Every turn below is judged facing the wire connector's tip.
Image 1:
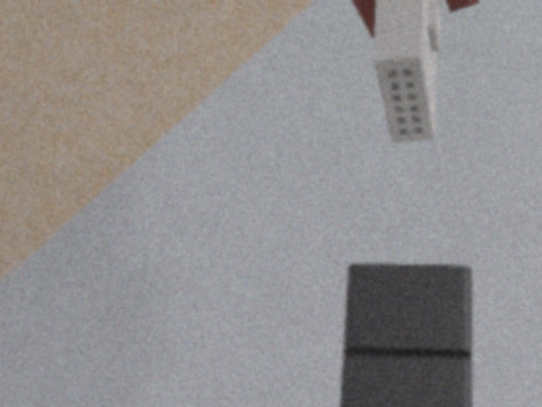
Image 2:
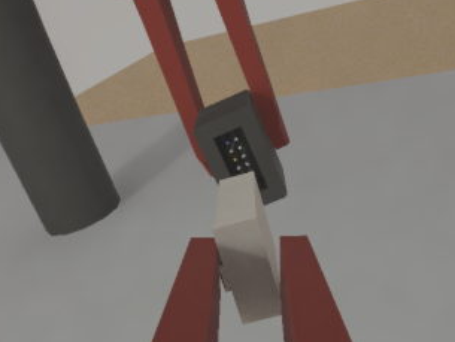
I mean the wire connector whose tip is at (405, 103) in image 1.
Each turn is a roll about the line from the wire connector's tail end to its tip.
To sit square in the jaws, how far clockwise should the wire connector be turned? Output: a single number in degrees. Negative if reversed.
-15
